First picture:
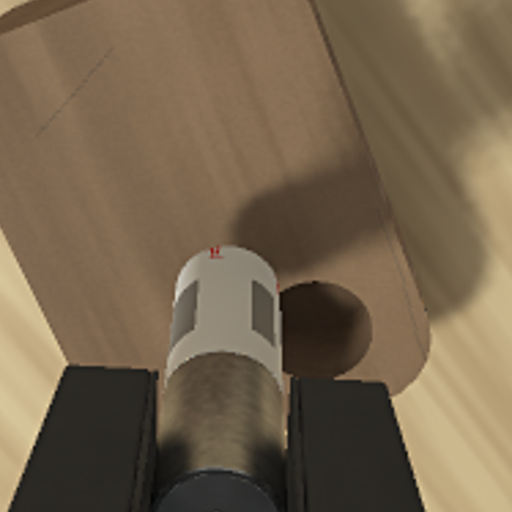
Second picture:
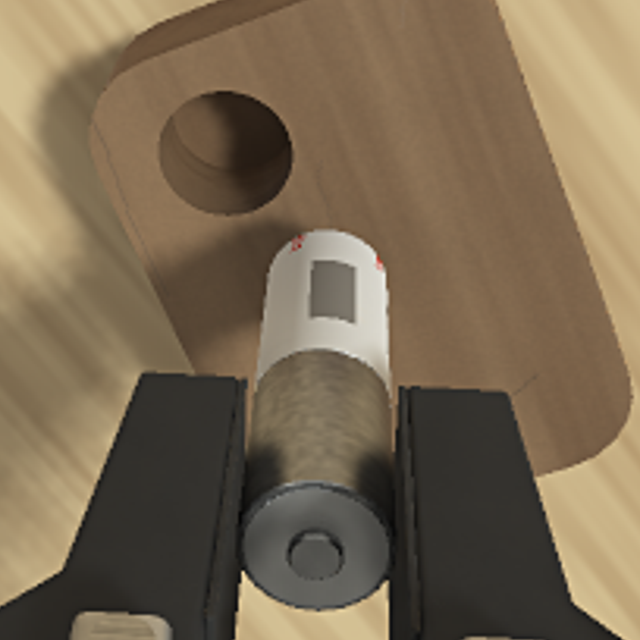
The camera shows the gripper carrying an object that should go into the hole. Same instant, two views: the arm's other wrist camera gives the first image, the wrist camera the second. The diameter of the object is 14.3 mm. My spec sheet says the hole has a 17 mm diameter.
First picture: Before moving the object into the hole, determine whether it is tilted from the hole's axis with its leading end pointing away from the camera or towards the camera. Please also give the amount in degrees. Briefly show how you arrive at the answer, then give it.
If it were straight, the object would be seen about 28° from end-on
It's seen about 28° from end-on
Its back end leans 28 - 28 = 0°
=> 0°
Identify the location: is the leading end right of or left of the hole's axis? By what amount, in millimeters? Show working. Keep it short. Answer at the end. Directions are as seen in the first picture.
Leading end at (227, 291), hole at (315, 331)
Gap along the axis ≈ 10.4 mm
Pushed straight in, it lands at (228, 257)
Its miss has a component of 84.2 px left
Scale that way ≈ 6.76 px/mm
Offset = 84.2 / 6.76 = 12.5 mm
=> 12.5 mm left
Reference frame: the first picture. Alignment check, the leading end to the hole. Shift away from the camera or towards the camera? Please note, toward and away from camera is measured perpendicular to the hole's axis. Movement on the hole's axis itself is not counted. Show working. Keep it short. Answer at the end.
The first picture: leading end at (227, 291), hole at (315, 331)
The second picture: leading end at (327, 281), hole at (225, 154)
Let g be the gap along the axis, d the offset away from the first picture's camera, and s the offset to the right in the first picture
s ≈ -12.5 mm
In the first picture it looks -6.4 mm out along the axis: 0.5 g + 0.86 d + 0.06 s = -6.4
In the second picture it looks 12.4 mm out along the axis: 0.4 g - 0.88 d + 0.24 s = 12.4
Solving: g = 10.6 mm, d = -12.7 mm
=> Away
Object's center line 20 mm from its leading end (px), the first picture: (224, 368)
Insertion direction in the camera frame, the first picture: [0.08, -0.38, 0.92]
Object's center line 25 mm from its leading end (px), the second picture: (322, 394)
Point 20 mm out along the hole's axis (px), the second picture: (209, 223)
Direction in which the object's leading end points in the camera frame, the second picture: [0.08, -0.38, 0.92]
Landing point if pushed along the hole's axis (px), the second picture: (328, 243)
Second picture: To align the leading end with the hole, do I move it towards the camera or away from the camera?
Towards
